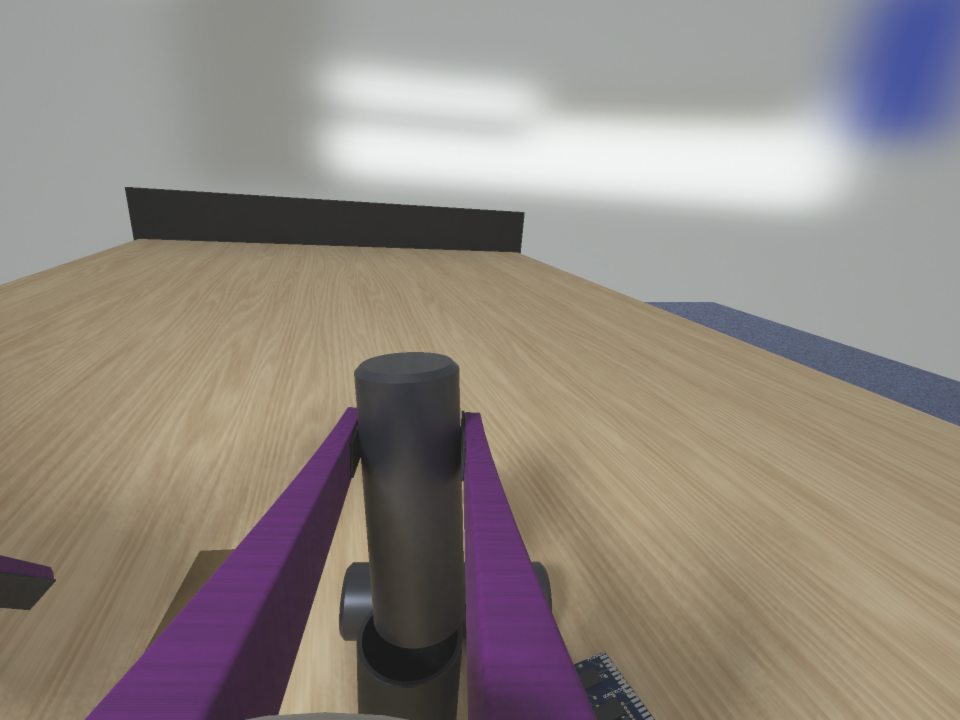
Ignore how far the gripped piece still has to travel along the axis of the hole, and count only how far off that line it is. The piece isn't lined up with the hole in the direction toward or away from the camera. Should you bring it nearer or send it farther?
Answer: Nearer
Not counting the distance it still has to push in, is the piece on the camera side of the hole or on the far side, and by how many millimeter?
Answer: On the far side, 4.2 mm.
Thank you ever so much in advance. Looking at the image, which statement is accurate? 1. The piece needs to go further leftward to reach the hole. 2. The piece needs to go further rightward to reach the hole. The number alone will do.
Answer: 1
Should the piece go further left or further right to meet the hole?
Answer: left
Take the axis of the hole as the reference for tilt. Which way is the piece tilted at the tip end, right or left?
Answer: Right
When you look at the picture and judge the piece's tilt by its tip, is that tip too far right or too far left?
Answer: The tip is too far right.
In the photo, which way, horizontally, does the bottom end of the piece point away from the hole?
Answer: Right
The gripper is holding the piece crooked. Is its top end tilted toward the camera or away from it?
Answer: away
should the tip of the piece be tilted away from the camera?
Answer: yes
